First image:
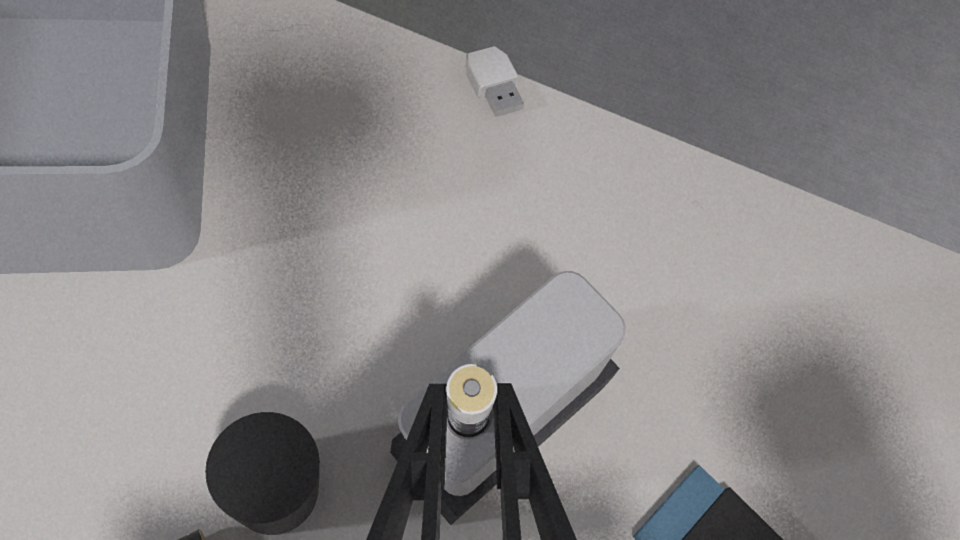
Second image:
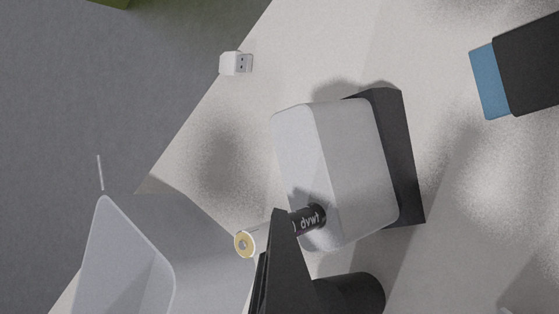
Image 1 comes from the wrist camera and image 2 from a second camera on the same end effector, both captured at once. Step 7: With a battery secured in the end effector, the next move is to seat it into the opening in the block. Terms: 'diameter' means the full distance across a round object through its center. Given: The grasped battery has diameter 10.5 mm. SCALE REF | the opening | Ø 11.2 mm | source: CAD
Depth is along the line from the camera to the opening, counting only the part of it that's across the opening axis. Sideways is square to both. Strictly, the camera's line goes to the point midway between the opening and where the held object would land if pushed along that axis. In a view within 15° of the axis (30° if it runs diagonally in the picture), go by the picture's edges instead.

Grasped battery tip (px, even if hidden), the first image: (468, 413)
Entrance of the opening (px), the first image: (468, 415)
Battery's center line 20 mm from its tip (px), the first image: (469, 403)
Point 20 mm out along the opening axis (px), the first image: (467, 402)
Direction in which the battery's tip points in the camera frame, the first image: [-0.03, 0.28, 0.96]
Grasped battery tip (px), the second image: (312, 216)
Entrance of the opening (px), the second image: (315, 216)
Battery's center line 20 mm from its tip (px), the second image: (284, 228)
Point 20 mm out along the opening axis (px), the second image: (285, 227)
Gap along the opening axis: 1.5 mm
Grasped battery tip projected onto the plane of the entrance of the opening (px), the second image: (314, 215)
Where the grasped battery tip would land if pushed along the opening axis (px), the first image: (468, 414)
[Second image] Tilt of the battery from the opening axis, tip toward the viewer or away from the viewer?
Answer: Away
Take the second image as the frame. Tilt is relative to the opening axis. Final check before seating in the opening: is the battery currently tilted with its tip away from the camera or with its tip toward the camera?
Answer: It is tilted with its tip 2° away from the camera.
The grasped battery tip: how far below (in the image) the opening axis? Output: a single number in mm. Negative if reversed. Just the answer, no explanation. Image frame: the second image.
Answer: -0.2
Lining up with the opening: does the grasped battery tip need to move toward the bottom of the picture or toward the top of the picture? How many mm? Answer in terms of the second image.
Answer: 0.2 mm down
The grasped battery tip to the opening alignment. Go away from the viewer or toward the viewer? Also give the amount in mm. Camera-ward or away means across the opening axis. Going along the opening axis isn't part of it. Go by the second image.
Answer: 0.1 mm toward
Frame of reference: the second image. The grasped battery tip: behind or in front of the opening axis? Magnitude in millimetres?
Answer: 0.1 mm behind
